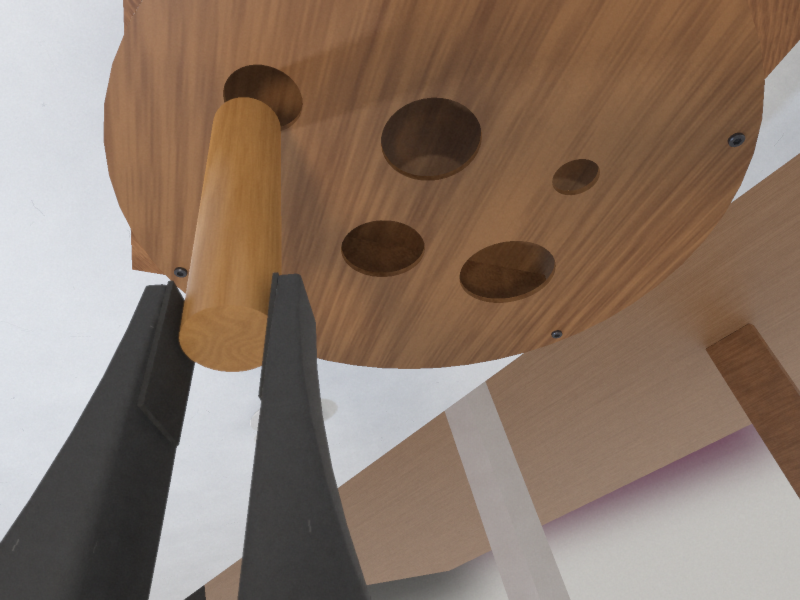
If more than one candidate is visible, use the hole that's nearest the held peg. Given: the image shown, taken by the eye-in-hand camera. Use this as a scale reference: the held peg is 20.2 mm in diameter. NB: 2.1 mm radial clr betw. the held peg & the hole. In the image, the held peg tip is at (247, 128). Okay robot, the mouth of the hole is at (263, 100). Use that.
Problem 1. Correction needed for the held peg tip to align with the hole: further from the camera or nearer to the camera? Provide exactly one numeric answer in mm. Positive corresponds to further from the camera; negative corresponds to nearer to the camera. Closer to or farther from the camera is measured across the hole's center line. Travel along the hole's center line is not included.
-4.6

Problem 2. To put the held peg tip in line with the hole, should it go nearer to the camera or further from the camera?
nearer

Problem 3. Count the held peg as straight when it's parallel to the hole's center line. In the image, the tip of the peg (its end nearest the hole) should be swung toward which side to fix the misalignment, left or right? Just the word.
right

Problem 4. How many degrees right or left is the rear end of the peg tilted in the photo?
3° right.

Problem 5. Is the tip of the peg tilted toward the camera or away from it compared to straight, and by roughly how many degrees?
Away from the camera, 9°

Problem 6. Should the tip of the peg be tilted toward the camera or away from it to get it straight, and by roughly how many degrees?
Toward the camera, 9°
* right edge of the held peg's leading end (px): (280, 135)
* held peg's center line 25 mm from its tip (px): (244, 172)
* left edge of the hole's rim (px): (223, 90)
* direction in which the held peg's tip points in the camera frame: [-0.14, -0.69, 0.71]
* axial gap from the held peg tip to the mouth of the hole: 9.6 mm
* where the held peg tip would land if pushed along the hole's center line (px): (250, 109)
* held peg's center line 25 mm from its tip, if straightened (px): (237, 183)
